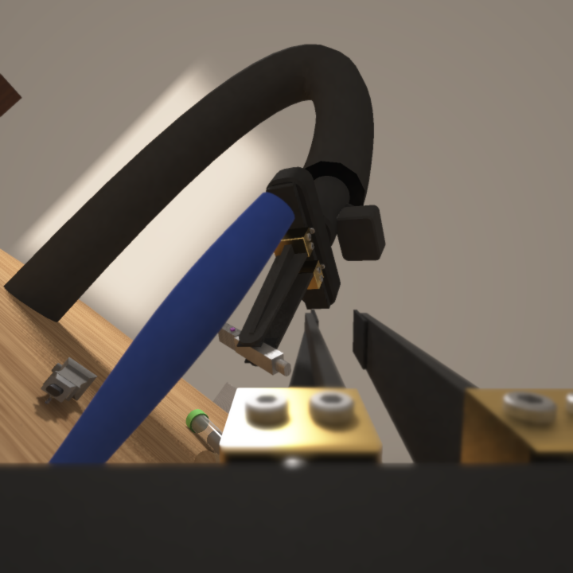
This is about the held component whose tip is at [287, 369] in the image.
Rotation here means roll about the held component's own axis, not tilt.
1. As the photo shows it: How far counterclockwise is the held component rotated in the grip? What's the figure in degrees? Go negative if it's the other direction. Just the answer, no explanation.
-17.0
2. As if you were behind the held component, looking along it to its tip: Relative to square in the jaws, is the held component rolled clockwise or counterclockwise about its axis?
counterclockwise
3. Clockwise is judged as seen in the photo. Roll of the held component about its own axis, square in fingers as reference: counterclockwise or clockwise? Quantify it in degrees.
17.0° clockwise
